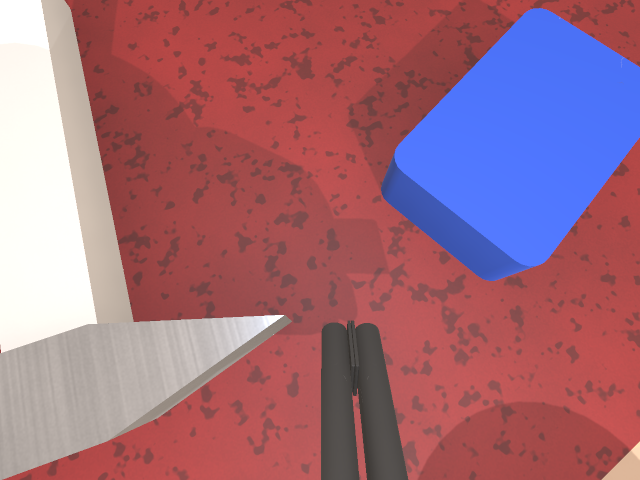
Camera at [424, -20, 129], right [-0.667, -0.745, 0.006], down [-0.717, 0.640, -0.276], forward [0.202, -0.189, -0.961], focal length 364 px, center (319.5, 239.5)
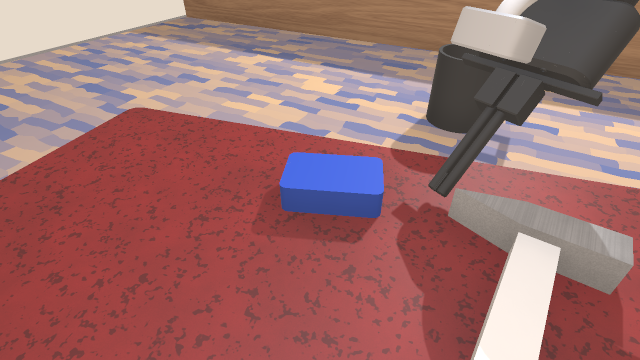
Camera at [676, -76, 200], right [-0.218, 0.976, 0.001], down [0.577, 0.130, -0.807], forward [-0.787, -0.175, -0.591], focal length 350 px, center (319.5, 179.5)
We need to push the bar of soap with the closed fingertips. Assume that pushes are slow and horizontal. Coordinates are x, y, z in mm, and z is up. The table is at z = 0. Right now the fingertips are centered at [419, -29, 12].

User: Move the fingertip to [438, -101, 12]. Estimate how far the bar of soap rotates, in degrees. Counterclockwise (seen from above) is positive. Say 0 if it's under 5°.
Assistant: -9
